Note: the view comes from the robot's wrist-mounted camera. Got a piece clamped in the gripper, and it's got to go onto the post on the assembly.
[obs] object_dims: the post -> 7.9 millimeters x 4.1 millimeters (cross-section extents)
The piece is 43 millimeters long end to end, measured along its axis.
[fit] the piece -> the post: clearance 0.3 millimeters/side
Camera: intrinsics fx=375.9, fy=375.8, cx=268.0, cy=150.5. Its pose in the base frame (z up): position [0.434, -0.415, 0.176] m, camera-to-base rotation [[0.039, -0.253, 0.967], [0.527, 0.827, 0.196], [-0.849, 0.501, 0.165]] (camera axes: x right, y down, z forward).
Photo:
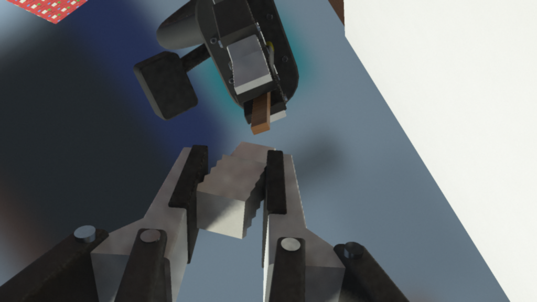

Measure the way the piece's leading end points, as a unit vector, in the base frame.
[0.96, -0.04, -0.27]

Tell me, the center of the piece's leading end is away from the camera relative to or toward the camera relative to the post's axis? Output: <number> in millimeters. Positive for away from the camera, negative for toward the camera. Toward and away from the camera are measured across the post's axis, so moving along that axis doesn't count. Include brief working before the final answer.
Leading end at [257, 156], post at [260, 128]
Gap along the axis ≈ 18.6 mm
Pushed straight on, it lands at [258, 134]
Its miss has a component of 5.8 px away from the camera
Scale that way ≈ 1.96 px/mm
Offset = 5.8 / 1.96 = 3.0 mm
=> +3.0

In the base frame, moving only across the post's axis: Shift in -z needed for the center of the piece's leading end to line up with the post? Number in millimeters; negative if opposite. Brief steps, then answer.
Move right ≈ 0.6 mm, along [0.05, 0.58, -0.81]
Move away from the camera ≈ -3.0 mm, along [0.28, 0.77, 0.57]
z: 0.6 × -0.81 + -3.0 × 0.57 = -2.2 mm
=> +2.2

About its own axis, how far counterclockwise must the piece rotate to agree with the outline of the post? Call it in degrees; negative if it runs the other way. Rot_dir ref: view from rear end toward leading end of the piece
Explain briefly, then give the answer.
Across its leading end, its midline runs from [240, 152] to [274, 159]
Matched to the post, that would run from [241, 159] to [273, 152]
So it's rolled about 26° clockwise
=> +26

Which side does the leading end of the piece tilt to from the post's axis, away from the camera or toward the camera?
Away

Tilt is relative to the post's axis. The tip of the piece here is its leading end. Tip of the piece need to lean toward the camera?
Yes

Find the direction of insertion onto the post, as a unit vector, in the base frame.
[0.96, -0.26, -0.13]

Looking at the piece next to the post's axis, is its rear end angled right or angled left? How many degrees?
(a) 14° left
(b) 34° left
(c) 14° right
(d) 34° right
a

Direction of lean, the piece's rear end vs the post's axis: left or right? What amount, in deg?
Left, 14°

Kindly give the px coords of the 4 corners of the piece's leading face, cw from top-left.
[240, 140], [276, 147], [273, 171], [239, 164]

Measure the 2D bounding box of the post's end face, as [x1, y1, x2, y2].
[250, 122, 270, 135]

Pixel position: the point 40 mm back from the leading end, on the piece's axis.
[222, 209]

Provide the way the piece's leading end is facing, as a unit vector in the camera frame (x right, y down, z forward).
[0.25, -0.41, 0.88]

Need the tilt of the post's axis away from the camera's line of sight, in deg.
28°

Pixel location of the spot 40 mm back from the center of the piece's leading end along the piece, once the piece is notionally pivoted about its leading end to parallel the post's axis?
[252, 222]

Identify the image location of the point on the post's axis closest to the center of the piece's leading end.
[259, 150]
